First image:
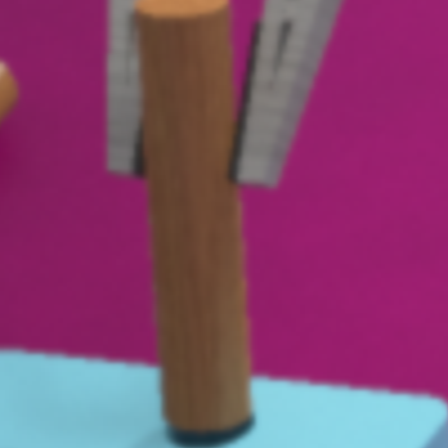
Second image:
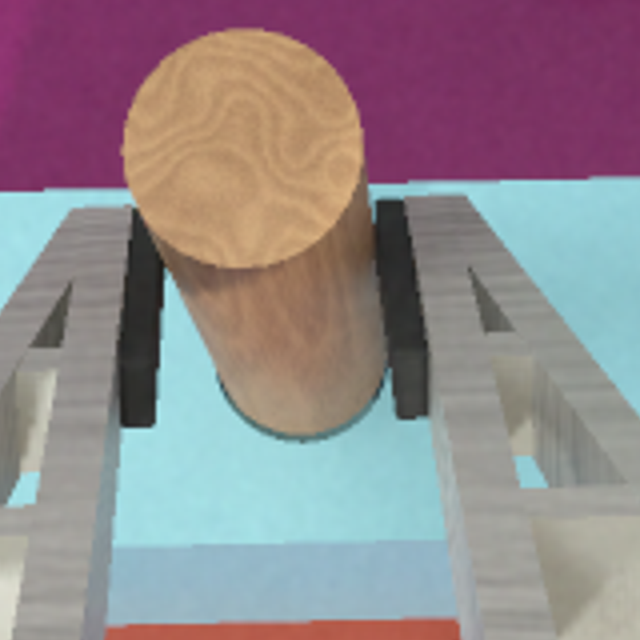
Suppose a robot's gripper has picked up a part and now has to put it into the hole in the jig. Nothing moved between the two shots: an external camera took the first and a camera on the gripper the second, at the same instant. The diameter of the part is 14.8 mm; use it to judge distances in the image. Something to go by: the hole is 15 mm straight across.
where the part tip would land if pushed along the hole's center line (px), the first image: (209, 426)
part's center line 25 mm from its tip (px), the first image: (198, 268)
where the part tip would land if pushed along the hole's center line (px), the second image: (301, 353)
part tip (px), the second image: (301, 344)
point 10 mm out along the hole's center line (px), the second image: (301, 317)
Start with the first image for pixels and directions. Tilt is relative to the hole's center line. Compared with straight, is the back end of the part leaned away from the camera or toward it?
Away from the camera
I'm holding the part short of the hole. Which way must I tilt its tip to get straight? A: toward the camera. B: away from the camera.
B
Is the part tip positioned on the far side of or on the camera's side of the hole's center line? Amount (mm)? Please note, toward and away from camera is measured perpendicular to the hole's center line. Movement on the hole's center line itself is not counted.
0.1 mm to the camera's side
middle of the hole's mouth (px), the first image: (210, 426)
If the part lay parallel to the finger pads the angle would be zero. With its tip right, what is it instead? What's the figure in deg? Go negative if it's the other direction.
-3.2
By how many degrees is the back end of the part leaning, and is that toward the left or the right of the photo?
6.8°, toward the right.
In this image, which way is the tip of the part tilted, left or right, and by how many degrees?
Left, 6.8 degrees
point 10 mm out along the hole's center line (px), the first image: (199, 372)
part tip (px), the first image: (207, 412)
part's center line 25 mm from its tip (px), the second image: (284, 287)
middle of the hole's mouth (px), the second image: (301, 354)
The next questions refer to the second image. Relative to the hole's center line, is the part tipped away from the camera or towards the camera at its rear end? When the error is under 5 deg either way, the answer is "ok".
towards
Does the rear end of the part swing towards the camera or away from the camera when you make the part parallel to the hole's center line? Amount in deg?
7.7 deg away
